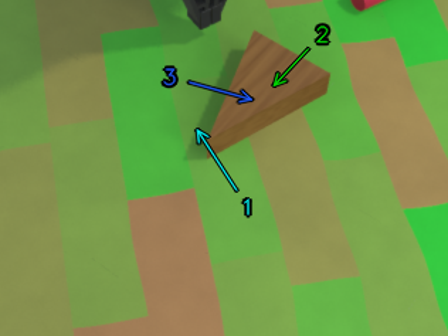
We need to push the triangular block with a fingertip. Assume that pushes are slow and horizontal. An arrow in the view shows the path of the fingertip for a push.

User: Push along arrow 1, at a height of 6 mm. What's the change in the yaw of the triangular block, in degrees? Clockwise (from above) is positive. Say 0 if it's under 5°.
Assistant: 25
